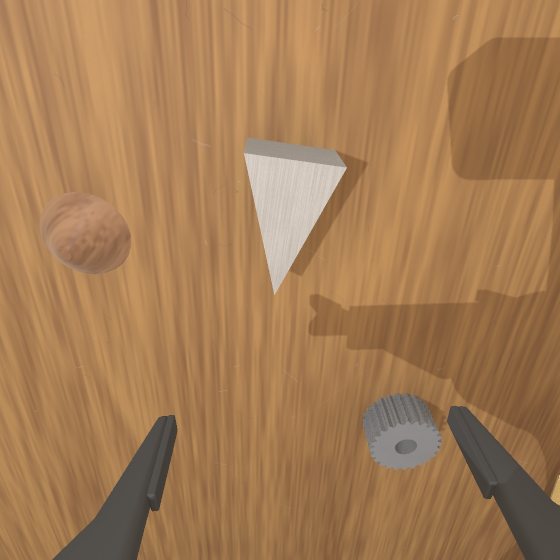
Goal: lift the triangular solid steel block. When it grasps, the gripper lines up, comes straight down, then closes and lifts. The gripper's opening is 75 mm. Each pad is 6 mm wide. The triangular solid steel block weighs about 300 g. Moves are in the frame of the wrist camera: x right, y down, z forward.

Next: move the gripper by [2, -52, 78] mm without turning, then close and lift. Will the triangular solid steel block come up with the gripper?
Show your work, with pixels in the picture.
Open fingertips: [222, 252] and [383, 247]
Their height above the table: 17 mm
Way in: clear.
The fingers overlap it by 15 mm from their tips.
Width at the pads: 10 mm
Once gripped, the pads press on it about 20° from head-on.
Weight: about 300 g
Center of mass: [286, 198], 25 mm horizontally from the middle of where it's gripped
The pads can hold that.
Answer: Yes.

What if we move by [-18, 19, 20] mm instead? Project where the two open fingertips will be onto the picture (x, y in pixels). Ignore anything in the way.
[135, 459] and [366, 451]

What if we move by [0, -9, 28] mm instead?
[197, 368] and [415, 361]

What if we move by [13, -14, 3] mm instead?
[224, 370] and [488, 362]

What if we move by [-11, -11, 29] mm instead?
[166, 362] and [383, 355]

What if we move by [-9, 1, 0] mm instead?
[142, 424] and [413, 415]

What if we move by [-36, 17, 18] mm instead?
[79, 455] and [313, 447]

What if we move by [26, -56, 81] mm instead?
[274, 244] and [432, 240]
